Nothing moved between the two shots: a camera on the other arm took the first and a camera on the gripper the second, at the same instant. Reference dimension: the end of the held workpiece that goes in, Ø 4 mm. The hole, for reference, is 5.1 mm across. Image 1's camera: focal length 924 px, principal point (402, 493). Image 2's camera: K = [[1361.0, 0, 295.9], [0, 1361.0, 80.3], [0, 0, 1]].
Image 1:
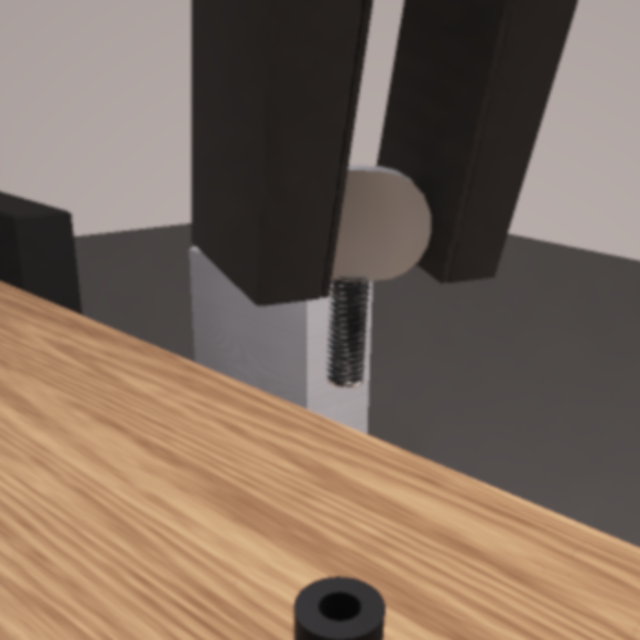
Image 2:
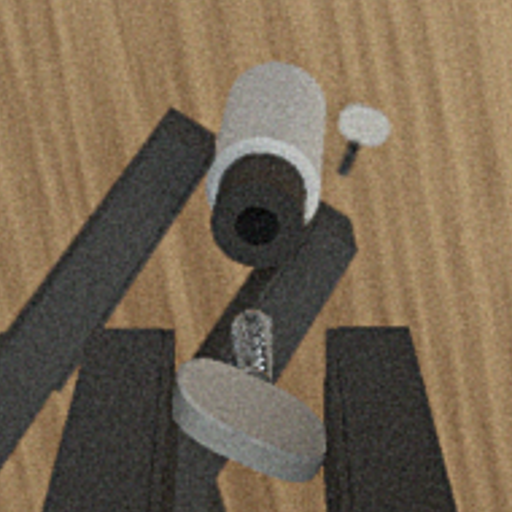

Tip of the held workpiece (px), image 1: (344, 380)
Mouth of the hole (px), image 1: (339, 606)
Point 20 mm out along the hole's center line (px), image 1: (345, 463)
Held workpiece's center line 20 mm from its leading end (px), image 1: (355, 179)
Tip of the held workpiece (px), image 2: (252, 328)
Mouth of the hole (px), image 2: (256, 225)
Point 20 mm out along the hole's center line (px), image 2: (241, 315)
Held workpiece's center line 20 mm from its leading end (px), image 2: (248, 444)
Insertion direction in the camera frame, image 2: [0.05, -0.35, 0.94]
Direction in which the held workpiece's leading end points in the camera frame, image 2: [-0.01, -0.29, 0.96]
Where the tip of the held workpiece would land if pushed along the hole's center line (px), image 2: (271, 200)
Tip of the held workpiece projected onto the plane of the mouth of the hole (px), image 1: (337, 585)

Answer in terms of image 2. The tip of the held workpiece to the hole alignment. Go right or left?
Left

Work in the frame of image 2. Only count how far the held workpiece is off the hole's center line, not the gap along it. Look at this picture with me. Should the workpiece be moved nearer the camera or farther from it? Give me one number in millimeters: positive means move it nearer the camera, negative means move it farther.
-3.5 mm

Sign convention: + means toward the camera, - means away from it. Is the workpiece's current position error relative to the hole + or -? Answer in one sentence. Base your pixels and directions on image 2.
The error is +.

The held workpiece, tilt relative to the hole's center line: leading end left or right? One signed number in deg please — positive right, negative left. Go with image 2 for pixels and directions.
-3.0

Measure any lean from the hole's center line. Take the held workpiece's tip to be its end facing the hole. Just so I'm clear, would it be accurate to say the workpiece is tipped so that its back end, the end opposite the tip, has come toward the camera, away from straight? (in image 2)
Yes

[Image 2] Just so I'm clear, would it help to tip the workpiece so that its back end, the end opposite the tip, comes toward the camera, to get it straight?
No

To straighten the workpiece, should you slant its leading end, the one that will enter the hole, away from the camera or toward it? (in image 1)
away
